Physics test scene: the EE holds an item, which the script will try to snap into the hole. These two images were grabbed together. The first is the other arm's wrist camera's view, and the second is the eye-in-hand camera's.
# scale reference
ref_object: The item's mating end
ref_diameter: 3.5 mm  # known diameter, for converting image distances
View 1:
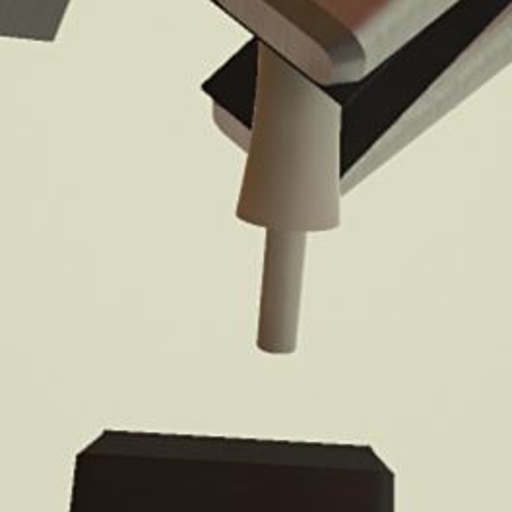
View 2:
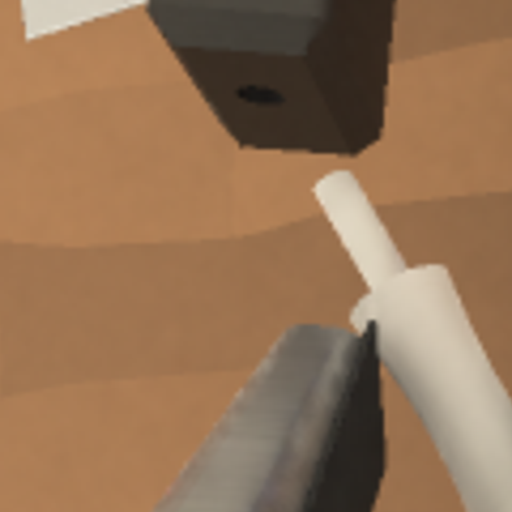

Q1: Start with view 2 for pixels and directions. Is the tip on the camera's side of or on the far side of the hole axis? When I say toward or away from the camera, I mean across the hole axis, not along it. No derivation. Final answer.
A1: Camera's side

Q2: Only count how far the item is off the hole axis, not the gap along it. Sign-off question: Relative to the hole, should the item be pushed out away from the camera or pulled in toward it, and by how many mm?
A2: Out away from the camera, 2.7 mm

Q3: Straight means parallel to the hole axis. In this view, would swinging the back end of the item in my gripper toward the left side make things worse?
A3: No

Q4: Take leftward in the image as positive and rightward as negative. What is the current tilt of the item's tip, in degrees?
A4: 33°

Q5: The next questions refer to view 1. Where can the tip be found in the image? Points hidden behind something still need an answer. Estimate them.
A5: (276, 347)

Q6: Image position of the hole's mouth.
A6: (256, 449)

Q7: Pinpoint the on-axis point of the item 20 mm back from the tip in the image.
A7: (296, 117)

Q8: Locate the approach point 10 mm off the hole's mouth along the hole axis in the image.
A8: (262, 338)

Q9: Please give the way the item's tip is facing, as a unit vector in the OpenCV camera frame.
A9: [-0.08, 0.98, 0.15]

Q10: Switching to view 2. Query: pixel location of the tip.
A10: (332, 182)

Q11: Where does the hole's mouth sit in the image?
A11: (260, 95)

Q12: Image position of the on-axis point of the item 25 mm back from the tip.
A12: (480, 434)

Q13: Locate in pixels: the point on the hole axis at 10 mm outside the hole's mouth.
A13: (248, 209)

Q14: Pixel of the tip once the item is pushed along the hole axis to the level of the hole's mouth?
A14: (341, 97)

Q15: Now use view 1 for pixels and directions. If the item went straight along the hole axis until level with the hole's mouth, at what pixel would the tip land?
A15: (271, 436)
